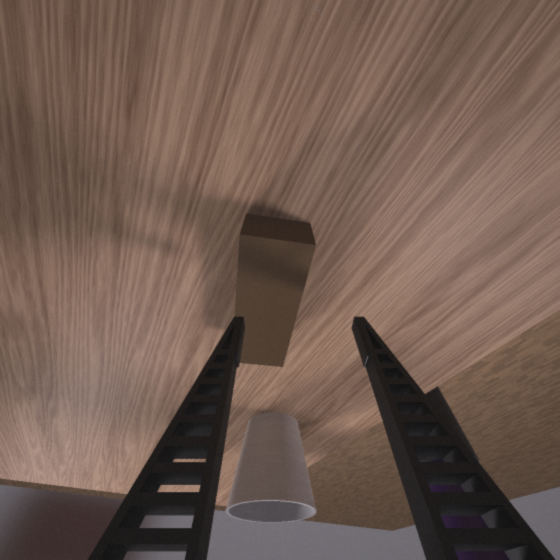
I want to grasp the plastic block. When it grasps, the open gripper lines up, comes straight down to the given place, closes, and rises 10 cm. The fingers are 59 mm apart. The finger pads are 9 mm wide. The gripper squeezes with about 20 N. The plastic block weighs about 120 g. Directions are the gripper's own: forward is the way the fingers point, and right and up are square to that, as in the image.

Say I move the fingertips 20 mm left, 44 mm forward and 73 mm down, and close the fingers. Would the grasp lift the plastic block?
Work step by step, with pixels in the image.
Open fingertips: [235, 345] and [303, 344]
Their height above the table: 7 mm
Way in: clear.
The fingers overlap it by 23 mm from their tips.
They meet a corner or a slope.
That's too steep for friction to hold.
Answer: No

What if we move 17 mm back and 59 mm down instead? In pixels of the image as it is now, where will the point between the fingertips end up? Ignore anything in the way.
[296, 408]

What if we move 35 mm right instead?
[362, 322]
